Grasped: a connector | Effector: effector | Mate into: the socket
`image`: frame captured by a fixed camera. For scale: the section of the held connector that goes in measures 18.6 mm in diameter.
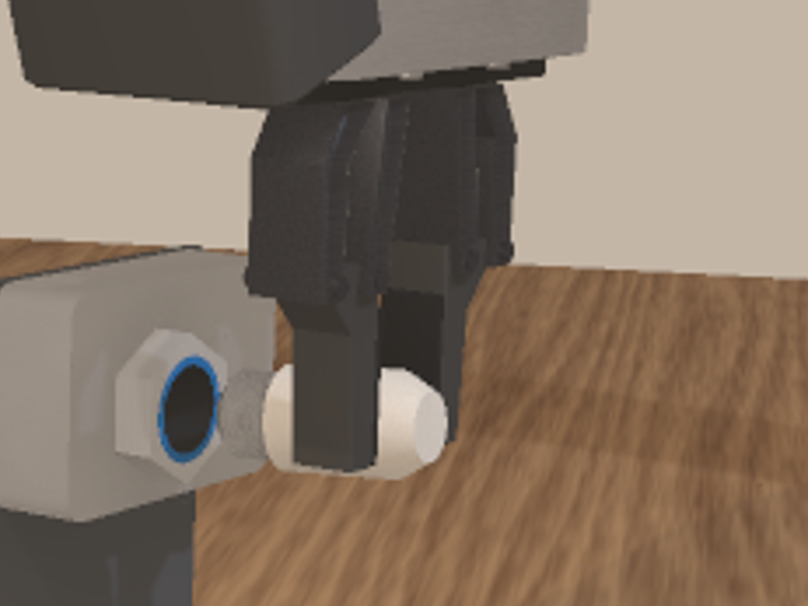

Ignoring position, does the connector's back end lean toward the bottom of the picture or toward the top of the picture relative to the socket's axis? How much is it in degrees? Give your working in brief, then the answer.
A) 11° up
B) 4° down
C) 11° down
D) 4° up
Tip at (232, 413)
30 mm back along its center line: (357, 421)
If it were straight, that would be at (353, 432)
The difference has a component of 11.3 px toward the top of the picture
At about 4.89 px/mm, that's 11.3 / 4.89 = 2.3 mm
Its back end leans asin(2.3 / 30) = 4° that way, so its tip points toward the bottom of the picture
Answer: D

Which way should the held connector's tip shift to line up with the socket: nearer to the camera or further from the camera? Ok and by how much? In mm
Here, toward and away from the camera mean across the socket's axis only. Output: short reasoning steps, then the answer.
Tip at (232, 413), socket at (189, 409)
Gap along the axis ≈ 11.3 mm
Pushed straight in, it lands at (187, 406)
Its miss has a component of 1.7 px nearer to the camera
Scale that way ≈ 2.6 px/mm
Offset = 1.7 / 2.6 = 0.7 mm
Answer: Further, 0.7 mm

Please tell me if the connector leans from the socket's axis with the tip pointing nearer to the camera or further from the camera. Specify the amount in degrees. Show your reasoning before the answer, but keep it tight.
If it were straight, the connector would be seen about 57° from end-on
It's seen about 59° from end-on
Its back end leans 59 - 57 = 2° further from the camera, so its tip points nearer to the camera
Answer: Nearer, 2°
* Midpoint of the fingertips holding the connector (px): (375, 451)
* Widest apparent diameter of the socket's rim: 90 px
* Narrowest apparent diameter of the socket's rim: 49 px
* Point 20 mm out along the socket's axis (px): (267, 422)
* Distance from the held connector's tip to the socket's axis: 1.0 mm
